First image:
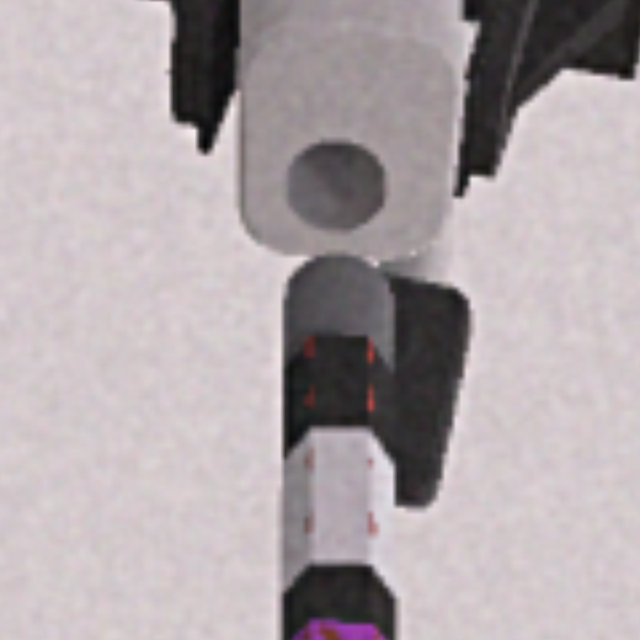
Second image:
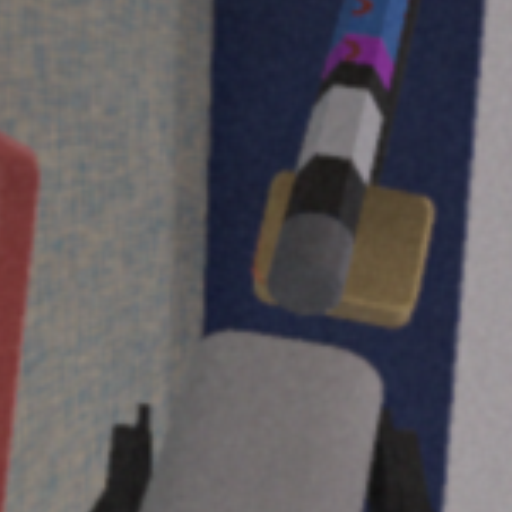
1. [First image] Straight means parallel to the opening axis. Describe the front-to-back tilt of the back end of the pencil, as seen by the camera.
Leaning away from the camera
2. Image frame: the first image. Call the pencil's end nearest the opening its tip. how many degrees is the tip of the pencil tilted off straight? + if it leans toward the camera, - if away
+4°
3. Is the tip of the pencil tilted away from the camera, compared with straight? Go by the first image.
No
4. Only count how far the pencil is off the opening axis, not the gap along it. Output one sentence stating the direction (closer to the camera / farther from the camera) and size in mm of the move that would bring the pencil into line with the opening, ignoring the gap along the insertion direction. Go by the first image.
Move it 3.4 mm farther from the camera.
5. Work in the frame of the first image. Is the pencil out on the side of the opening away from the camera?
No
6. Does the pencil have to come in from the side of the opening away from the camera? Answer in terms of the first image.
No
